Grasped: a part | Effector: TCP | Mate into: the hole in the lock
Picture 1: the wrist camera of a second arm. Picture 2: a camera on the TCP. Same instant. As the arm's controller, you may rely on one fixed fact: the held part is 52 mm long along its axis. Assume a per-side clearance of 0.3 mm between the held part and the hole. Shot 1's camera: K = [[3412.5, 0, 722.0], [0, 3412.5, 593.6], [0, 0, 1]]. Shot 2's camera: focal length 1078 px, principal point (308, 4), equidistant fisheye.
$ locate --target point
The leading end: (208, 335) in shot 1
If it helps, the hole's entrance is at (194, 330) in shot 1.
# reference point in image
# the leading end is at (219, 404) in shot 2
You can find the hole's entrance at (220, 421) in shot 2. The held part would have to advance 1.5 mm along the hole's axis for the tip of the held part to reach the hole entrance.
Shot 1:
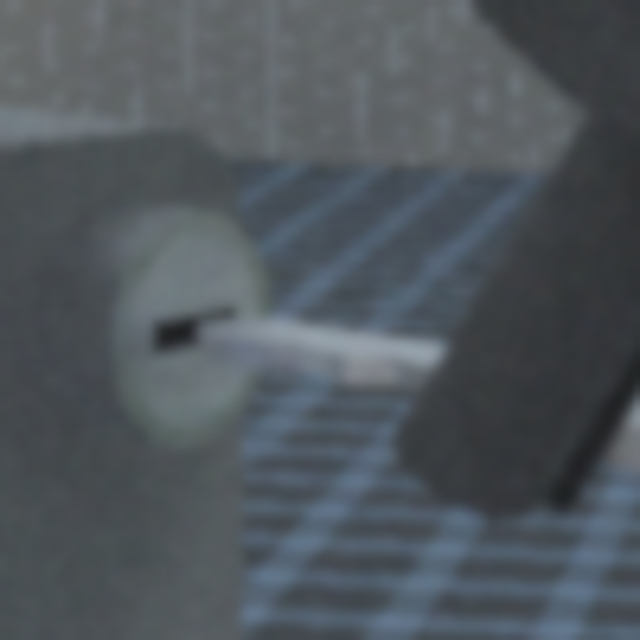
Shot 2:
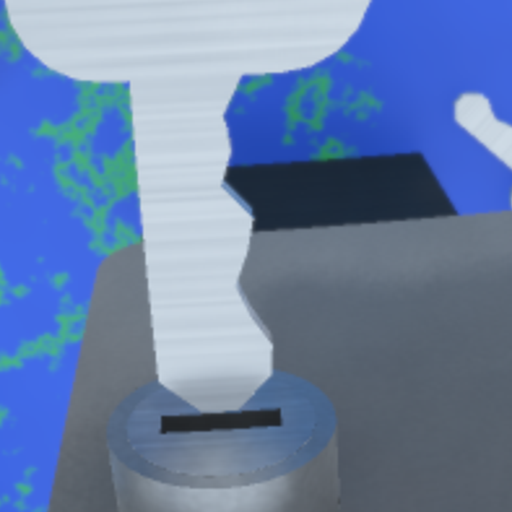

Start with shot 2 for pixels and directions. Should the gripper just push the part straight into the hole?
Yes. It's lined up and straight, so guide it straight in.
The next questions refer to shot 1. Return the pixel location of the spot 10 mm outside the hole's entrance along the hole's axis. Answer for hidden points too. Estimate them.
(296, 346)
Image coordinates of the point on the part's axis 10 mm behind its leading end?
(311, 352)
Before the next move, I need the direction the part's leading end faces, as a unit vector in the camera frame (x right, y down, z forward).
[-0.84, -0.16, 0.52]
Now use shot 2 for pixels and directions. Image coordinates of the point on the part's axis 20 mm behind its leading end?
(200, 167)
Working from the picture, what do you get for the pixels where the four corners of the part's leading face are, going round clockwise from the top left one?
(202, 399), (236, 397), (237, 410), (202, 412)
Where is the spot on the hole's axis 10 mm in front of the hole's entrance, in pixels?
(210, 311)
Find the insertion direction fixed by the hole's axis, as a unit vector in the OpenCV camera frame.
[0.04, 0.98, 0.19]
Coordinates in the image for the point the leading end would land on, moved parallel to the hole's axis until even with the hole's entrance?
(221, 420)
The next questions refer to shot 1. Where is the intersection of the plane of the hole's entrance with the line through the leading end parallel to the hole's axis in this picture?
(194, 333)
